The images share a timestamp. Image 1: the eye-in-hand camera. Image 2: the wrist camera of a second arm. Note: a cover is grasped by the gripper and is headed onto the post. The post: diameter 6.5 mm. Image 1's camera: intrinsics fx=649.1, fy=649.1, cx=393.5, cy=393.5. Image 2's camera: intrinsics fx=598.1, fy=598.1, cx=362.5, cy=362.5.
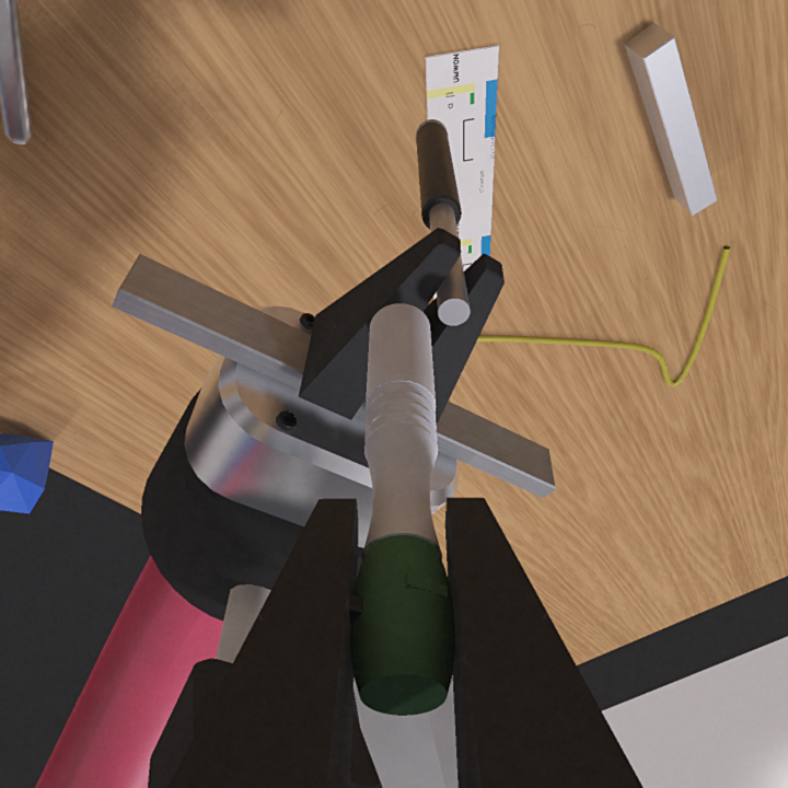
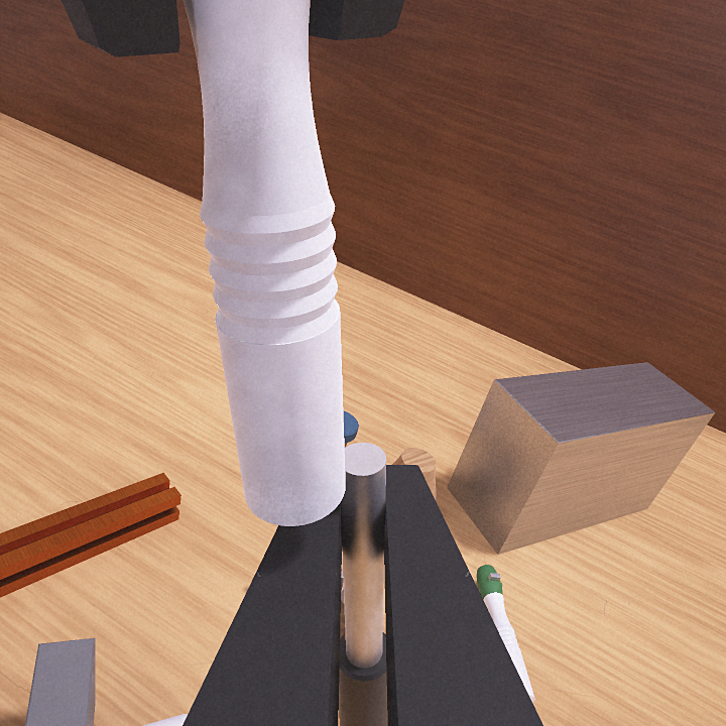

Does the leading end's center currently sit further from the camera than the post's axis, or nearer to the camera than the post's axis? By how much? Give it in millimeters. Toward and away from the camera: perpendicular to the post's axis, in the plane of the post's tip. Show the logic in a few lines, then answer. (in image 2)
Image 2: leading end at [295, 488], post at [362, 458]
Image 1: leading end at [399, 328], post at [454, 312]
Let g be the gap along the axis, d the offset away from image 2's camera, and s the offset to the right in image 2
s ≈ -8.8 mm
In image 2 it looks -3.6 mm out along the axis: 0.73 g + 0.68 d + 0.05 s = -3.6
In image 1 it looks 1.7 mm out along the axis: 0.54 g - 0.68 d + 0.5 s = 1.7
Solving: g = 2.3 mm, d = -7.1 mm
So: 7.1 mm nearer
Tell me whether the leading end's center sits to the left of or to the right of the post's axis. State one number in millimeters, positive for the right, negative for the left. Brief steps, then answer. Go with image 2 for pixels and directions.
Leading end at [295, 488], post at [362, 458]
Gap along the axis ≈ 2.4 mm
Pushed straight on, it lands at [296, 502]
Its miss has a component of 67.6 px to the left
Scale that way ≈ 7.68 px/mm
Offset = 67.6 / 7.68 = 8.8 mm
So: -8.8
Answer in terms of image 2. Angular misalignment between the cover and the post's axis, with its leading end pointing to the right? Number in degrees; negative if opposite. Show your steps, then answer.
Leading end at [295, 488]
50 mm back along its center line: [249, 20]
If it were straight, that would be at [249, 20]
The difference has a component of 0.0 px to the left
At about 13.25 px/mm, that's 0.0 / 13.25 = 0.0 mm
Its rear end leans asin(0.0 / 50) = 0° that way
So: 0
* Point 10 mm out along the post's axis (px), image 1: [457, 340]
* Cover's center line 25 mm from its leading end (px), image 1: [400, 408]
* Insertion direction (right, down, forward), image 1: [0.00, -0.64, 0.77]
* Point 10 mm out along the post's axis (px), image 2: [361, 400]
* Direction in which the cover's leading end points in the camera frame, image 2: [0.01, 0.83, 0.56]
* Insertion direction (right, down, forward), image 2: [0.01, 0.83, 0.56]
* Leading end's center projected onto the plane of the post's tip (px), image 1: [399, 322]
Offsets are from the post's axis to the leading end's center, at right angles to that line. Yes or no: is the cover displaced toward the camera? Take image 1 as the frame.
No
